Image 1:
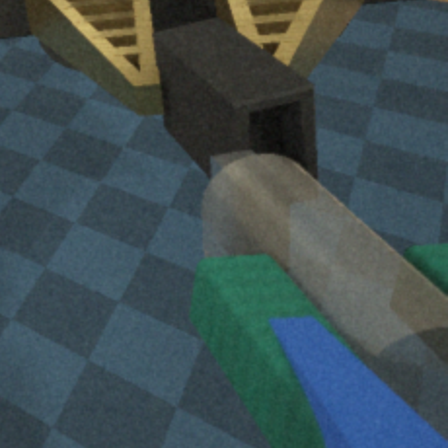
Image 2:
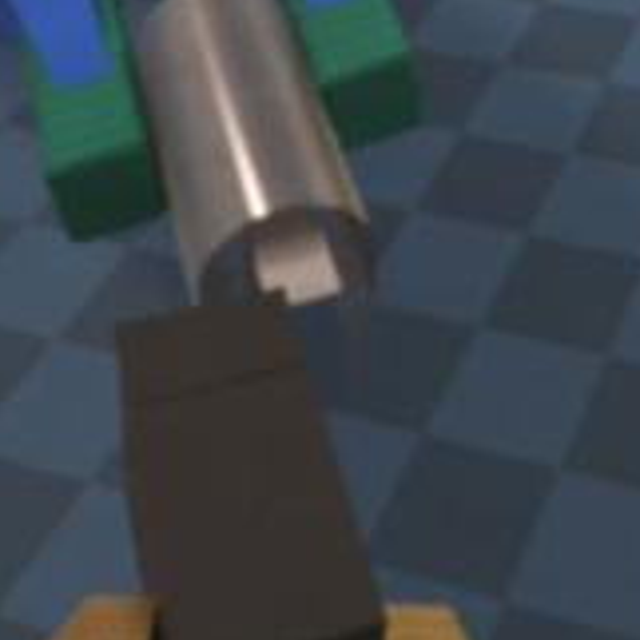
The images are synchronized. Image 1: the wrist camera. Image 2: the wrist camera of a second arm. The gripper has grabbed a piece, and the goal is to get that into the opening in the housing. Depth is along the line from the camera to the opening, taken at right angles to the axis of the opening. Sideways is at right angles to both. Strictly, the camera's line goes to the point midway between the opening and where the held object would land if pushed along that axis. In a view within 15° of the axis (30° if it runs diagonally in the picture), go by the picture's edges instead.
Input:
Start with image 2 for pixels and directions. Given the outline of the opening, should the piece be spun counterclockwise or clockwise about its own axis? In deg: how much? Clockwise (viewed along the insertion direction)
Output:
4° counterclockwise
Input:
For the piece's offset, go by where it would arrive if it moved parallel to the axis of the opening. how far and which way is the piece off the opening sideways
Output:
7.3 mm right
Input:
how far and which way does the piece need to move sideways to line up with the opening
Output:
7.3 mm left
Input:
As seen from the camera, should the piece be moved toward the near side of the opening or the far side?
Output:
near
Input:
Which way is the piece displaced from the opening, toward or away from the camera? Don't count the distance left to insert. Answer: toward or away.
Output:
away
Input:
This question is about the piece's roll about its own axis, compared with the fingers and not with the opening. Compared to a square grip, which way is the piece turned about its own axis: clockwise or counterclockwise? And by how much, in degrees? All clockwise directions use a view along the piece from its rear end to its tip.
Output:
8° counterclockwise
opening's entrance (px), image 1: (278, 153)
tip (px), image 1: (229, 191)
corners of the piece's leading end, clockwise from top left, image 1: (210, 156), (247, 149), (248, 224), (212, 231)
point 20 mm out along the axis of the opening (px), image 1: (393, 257)
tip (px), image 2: (308, 357)
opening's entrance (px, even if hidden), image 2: (201, 392)
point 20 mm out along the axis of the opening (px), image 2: (150, 181)
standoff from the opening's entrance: 2.4 mm
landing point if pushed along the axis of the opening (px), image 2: (317, 384)
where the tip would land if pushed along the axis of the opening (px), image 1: (220, 180)
